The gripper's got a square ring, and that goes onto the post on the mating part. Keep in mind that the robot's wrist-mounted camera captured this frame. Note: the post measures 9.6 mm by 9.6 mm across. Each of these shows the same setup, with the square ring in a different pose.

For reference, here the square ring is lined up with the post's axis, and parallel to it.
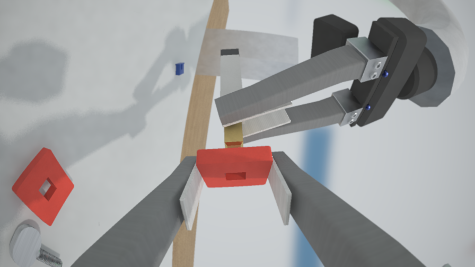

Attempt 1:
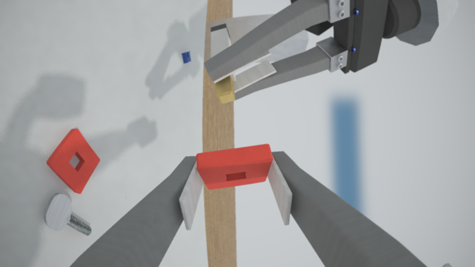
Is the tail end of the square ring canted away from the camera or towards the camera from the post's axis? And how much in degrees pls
Towards, 1 degree
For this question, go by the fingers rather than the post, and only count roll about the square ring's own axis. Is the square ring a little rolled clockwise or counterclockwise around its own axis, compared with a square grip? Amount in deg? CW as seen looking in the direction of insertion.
0 degrees
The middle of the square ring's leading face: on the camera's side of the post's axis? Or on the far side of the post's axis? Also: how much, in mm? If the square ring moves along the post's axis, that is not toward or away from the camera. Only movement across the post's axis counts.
Far side, 1.5 mm
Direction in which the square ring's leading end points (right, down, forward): [-0.15, -0.84, 0.53]

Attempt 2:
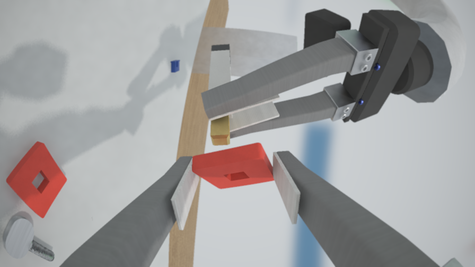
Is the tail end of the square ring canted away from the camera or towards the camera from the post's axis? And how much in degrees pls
Away, 1 degree
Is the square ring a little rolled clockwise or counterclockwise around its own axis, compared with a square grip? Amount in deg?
Counterclockwise, 18 degrees
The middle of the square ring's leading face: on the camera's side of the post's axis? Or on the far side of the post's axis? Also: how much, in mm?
Far side, 1.8 mm
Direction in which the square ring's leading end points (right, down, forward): [-0.05, -0.84, 0.54]

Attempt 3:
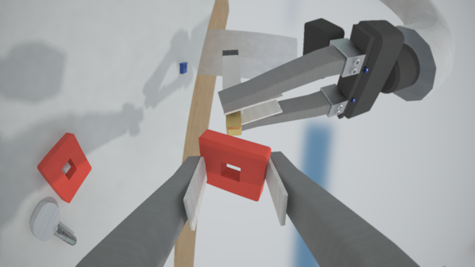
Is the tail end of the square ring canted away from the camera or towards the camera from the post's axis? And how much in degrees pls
Towards, 22 degrees
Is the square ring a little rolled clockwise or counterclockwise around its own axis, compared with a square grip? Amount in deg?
Clockwise, 5 degrees
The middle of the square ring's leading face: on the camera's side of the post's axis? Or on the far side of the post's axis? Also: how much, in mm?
Camera's side, 11.8 mm
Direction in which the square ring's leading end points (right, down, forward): [0.39, -0.53, 0.75]

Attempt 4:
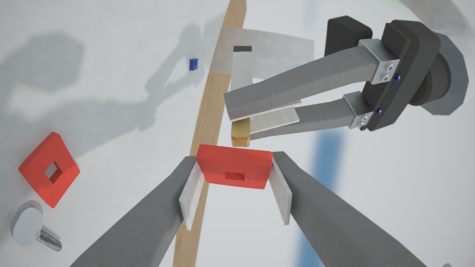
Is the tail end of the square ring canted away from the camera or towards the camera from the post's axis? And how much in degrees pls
0 degrees
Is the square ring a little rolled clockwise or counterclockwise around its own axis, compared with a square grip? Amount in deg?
0 degrees
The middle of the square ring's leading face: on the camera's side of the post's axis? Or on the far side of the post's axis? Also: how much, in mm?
Far side, 1.5 mm
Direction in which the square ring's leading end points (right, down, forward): [0.13, -0.83, 0.54]

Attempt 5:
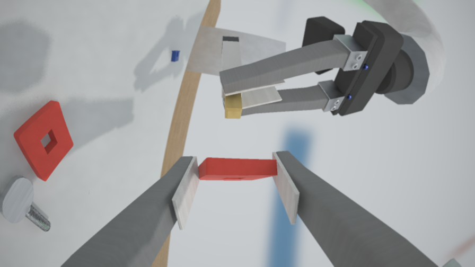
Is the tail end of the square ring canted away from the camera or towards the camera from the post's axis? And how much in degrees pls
Away, 16 degrees
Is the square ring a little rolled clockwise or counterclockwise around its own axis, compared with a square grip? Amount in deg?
Clockwise, 19 degrees
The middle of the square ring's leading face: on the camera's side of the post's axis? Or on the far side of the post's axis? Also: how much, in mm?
Camera's side, 1.1 mm
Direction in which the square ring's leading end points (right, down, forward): [-0.02, -0.95, 0.30]

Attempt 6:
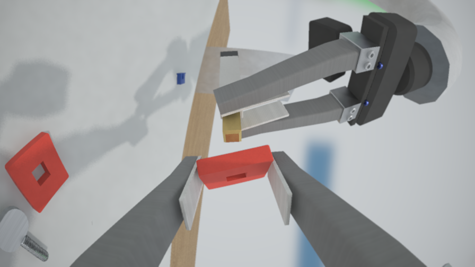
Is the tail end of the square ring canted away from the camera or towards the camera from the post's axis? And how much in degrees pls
Away, 13 degrees
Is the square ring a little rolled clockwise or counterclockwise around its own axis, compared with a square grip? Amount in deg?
Clockwise, 1 degree
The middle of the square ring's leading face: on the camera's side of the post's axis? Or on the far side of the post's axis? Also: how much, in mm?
Far side, 5.1 mm
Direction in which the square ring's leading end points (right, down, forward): [-0.23, -0.87, 0.43]

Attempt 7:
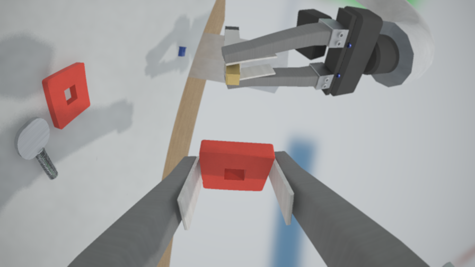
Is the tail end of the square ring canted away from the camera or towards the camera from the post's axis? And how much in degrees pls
Towards, 8 degrees
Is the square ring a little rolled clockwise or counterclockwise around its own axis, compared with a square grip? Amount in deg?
Clockwise, 7 degrees
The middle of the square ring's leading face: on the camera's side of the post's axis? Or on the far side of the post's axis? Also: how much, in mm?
Far side, 2.6 mm
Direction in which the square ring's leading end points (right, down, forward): [0.01, -0.72, 0.70]
